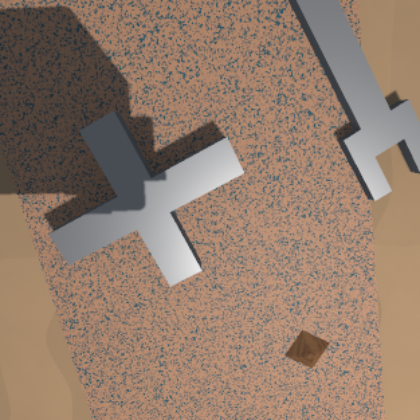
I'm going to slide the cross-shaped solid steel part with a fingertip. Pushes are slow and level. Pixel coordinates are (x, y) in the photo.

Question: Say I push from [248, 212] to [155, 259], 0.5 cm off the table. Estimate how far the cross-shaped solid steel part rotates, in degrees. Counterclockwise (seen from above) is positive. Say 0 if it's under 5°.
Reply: -35
